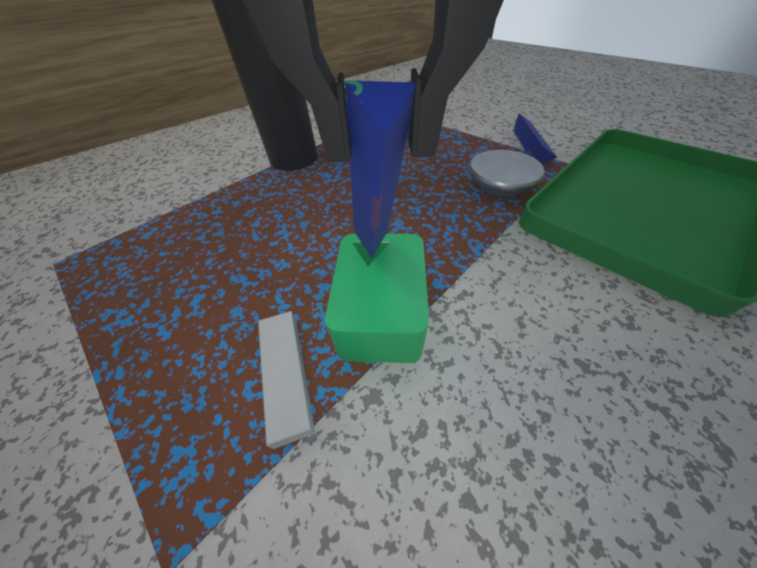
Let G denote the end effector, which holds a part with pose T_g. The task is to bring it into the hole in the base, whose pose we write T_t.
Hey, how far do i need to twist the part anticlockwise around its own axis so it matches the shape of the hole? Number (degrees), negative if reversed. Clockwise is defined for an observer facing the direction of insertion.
-6

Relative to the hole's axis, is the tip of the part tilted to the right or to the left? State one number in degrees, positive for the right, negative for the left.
-4

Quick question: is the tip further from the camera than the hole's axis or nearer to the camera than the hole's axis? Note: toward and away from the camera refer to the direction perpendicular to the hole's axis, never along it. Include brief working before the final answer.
Tip at (371, 240), hole at (369, 249)
Gap along the axis ≈ 5.5 mm
Pushed straight in, it lands at (371, 246)
Its miss has a component of 2.5 px further from the camera
Scale that way ≈ 1.01 px/mm
Offset = 2.5 / 1.01 = 2.5 mm
Answer: Further

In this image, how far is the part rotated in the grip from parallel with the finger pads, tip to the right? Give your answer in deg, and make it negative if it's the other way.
-4

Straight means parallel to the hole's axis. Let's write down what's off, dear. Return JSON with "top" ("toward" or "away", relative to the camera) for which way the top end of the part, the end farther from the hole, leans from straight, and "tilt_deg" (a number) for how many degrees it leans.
{"top": "toward", "tilt_deg": 25}

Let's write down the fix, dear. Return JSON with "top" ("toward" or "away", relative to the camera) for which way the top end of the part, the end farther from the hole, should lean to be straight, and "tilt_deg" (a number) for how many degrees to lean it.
{"top": "away", "tilt_deg": 25}

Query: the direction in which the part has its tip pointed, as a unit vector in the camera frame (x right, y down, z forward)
[-0.06, 0.26, 0.96]

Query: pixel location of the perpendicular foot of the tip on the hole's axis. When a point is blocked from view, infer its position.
(369, 243)
